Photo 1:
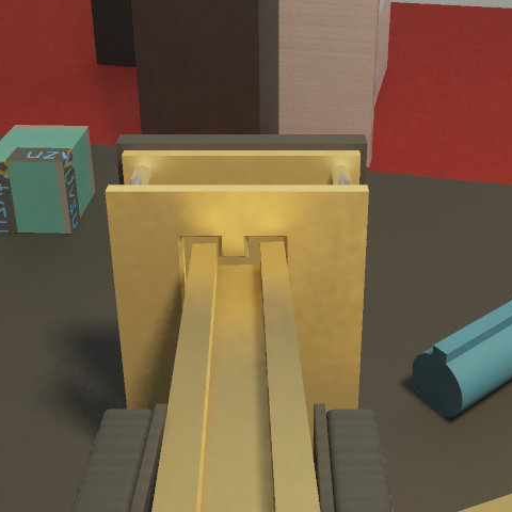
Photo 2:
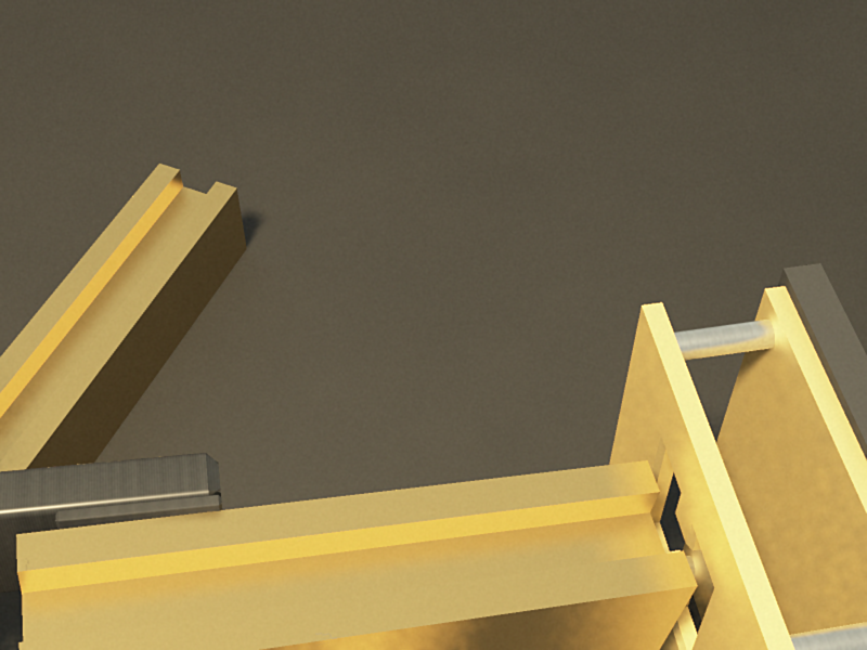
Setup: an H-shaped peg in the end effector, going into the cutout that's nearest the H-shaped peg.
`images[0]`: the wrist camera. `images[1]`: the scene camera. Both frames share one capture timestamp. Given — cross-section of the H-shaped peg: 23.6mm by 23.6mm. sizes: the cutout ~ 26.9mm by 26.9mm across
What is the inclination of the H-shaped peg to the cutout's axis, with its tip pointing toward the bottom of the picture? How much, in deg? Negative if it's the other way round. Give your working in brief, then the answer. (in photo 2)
Tip at (651, 558)
50 mm back along its center line: (359, 599)
If it were straight, that would be at (355, 605)
The difference has a component of 5.6 px toward the top of the picture
At about 6.37 px/mm, that's 5.6 / 6.37 = 0.9 mm
Its back end leans asin(0.9 / 50) = 1° that way, so its tip points toward the bottom of the picture
So: 1
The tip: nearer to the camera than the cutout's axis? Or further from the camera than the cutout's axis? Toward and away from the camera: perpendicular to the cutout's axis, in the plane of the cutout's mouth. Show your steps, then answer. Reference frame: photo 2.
Photo 2: tip at (651, 558), cutout at (673, 552)
Photo 1: tip at (239, 284), cutout at (234, 282)
Let g be the gap along the axis, d the offset away from photo 2's camera, and s the offset downward in photo 2
s ≈ 0.4 mm
In photo 2 it looks 3.6 mm out along the axis: 0.96 g + 0.27 d = 3.6
In photo 1 it looks 0.4 mm out along the axis: 0.56 g + 0.77 d + 0.29 s = 0.4
Solving: g = 4.6 mm, d = -3.0 mm
So: nearer
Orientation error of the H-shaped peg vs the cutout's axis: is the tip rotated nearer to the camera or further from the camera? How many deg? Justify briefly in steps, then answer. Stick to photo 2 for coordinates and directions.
If it were straight, the H-shaped peg would be seen about 75° from end-on
It's seen about 67° from end-on
Its back end leans 75 - 67 = 8° nearer to the camera, so its tip points further from the camera
So: 8° further
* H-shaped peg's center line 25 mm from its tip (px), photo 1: (239, 333)
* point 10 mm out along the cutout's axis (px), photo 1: (231, 304)
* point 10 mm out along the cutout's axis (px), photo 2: (616, 561)
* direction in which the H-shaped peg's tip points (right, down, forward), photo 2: [0.96, -0.08, 0.25]
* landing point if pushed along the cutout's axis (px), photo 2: (678, 554)
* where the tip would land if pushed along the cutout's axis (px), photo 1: (240, 274)
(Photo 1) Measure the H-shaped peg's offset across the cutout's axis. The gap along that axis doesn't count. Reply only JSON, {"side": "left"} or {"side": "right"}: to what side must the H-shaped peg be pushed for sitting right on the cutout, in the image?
{"side": "left"}
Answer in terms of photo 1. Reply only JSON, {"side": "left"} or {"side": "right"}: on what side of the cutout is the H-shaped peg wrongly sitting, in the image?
{"side": "right"}
